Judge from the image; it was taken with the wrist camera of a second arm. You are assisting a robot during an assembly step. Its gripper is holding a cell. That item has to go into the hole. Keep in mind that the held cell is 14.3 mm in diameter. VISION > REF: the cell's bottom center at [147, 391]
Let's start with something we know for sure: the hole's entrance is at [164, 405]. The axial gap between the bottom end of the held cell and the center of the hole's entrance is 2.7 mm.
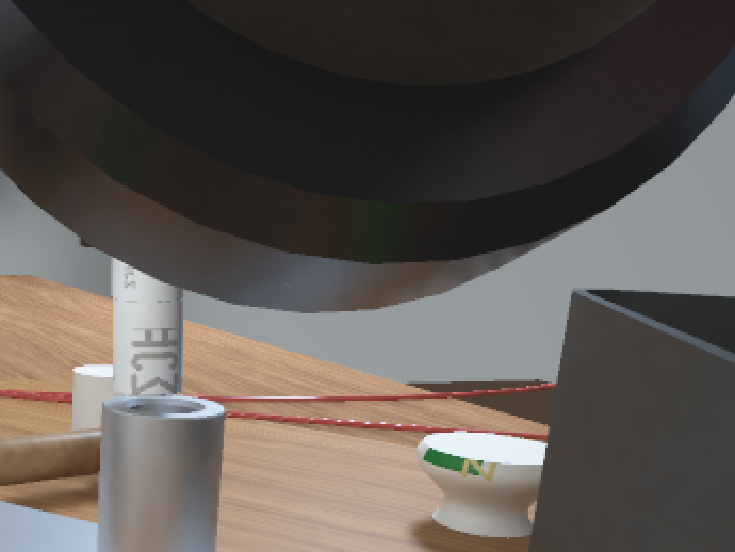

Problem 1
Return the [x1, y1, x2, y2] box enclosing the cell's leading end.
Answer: [113, 386, 182, 397]

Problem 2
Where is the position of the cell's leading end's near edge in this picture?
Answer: [147, 397]

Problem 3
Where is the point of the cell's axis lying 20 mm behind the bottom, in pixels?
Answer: [147, 293]

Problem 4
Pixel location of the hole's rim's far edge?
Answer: [164, 398]

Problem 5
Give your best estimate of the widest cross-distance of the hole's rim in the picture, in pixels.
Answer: 70 px

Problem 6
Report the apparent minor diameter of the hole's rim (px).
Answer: 13 px

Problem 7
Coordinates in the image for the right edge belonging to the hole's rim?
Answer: [199, 407]

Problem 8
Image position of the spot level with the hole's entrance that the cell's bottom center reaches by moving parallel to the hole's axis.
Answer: [147, 404]

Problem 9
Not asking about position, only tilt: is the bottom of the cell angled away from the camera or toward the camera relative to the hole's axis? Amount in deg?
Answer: toward, 1 deg

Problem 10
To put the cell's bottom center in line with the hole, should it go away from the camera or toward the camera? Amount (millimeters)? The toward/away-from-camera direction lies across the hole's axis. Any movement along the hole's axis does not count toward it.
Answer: Unclear from this view: probably between 8.0 mm toward and 3.0 mm away. I'd look again from closer, or from another side.

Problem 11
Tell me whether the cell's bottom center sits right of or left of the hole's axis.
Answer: left

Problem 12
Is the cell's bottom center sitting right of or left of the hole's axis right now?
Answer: left

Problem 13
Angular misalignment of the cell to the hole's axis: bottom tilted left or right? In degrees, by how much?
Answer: right, 3 deg

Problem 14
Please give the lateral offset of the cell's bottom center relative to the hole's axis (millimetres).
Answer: 3.5 mm
